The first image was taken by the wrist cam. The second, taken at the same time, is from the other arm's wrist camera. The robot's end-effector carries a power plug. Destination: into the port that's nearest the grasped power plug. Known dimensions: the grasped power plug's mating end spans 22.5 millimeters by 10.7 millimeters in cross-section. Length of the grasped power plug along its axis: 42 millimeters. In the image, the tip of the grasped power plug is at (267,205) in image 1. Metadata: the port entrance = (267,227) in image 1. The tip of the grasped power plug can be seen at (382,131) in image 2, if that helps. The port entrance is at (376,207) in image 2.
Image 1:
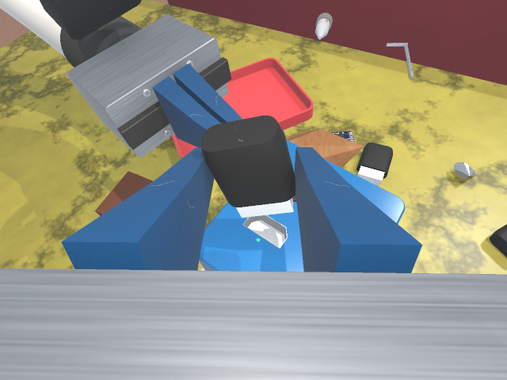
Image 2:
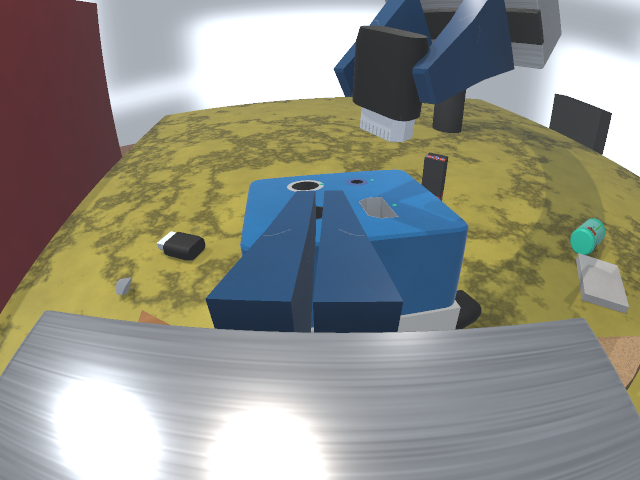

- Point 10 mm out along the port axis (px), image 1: (267,220)
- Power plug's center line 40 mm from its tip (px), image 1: (240,138)
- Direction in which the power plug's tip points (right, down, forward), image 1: [0.26, 0.60, 0.76]
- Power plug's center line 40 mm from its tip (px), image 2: (392,36)
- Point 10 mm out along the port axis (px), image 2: (376,185)
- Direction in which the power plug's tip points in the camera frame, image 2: [-0.01, 0.73, 0.68]
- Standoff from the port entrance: 33 mm
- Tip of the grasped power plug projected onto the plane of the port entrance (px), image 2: (380,205)
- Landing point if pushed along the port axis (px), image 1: (266,232)
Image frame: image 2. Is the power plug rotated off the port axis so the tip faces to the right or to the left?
Left
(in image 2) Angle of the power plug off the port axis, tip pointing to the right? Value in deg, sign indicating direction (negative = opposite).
-5
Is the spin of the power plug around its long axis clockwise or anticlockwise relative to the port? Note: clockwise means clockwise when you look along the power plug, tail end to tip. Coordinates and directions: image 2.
Anticlockwise
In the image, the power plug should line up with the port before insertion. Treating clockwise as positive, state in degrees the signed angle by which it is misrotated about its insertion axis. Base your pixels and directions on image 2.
-34°
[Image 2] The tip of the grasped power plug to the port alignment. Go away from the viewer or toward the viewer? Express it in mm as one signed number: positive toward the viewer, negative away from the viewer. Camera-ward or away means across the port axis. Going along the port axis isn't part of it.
+2
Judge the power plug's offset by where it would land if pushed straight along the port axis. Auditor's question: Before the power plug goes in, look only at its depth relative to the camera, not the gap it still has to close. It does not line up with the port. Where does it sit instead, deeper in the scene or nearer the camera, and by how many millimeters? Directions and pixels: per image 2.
Deeper in the scene, 2 mm
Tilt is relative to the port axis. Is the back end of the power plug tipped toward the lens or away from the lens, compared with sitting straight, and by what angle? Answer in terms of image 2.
Toward the lens, 15°
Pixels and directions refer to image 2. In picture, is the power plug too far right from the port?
Yes
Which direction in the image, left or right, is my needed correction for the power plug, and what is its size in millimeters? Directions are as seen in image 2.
Left, 2 mm
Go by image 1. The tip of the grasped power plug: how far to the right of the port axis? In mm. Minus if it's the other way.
0
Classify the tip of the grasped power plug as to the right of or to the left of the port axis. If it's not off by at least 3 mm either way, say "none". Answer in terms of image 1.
none
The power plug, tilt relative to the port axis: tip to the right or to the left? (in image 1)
Right
